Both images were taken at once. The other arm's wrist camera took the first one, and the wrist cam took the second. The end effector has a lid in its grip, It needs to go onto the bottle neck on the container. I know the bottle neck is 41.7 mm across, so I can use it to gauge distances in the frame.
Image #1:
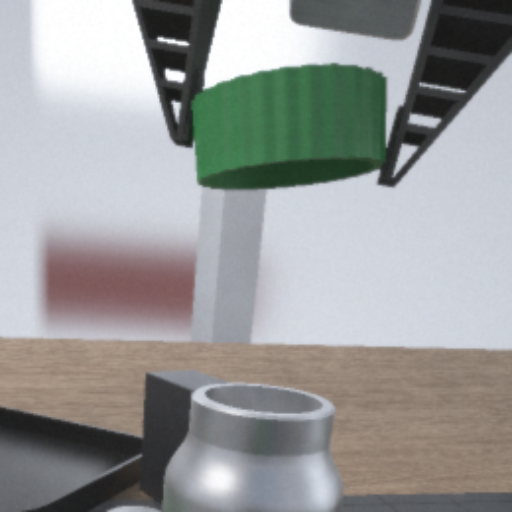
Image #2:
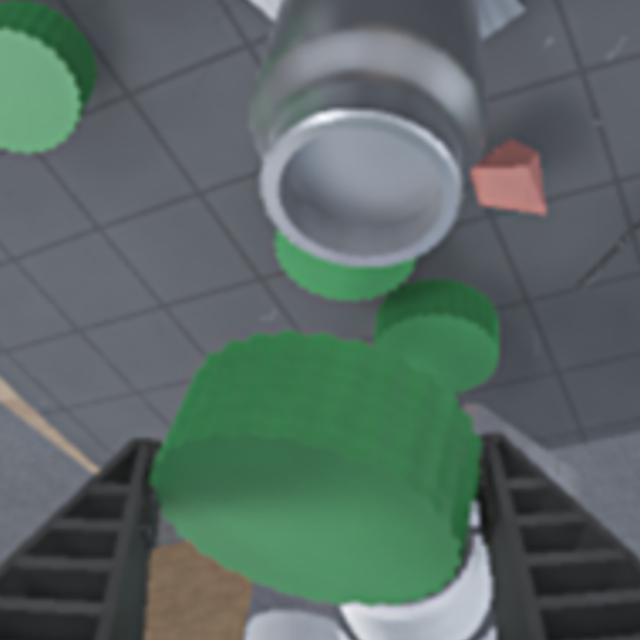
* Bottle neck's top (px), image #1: (263, 398)
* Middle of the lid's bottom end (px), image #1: (289, 175)
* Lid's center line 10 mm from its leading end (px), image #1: (288, 132)
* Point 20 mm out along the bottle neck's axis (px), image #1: (271, 328)
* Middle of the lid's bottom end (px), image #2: (333, 435)
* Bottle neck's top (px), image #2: (360, 196)
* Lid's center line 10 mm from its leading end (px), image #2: (316, 486)
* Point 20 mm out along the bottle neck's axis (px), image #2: (352, 265)
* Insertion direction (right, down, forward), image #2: [0.12, -0.73, 0.68]
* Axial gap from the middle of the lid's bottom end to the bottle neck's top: 58.8 mm
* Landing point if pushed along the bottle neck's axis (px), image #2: (360, 196)
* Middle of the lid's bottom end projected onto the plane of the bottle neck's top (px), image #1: (263, 398)
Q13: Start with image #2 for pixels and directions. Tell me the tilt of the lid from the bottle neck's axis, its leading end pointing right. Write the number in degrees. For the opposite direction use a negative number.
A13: 9.0
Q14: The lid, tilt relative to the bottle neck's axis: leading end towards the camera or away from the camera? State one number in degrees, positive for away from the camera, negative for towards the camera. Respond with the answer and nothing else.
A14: 0.3
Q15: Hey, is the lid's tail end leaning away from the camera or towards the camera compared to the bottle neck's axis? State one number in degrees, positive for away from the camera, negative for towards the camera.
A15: -0.3
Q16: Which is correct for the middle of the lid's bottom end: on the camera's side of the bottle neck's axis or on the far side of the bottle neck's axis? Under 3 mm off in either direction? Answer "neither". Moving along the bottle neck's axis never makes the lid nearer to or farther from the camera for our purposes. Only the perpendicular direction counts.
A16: neither
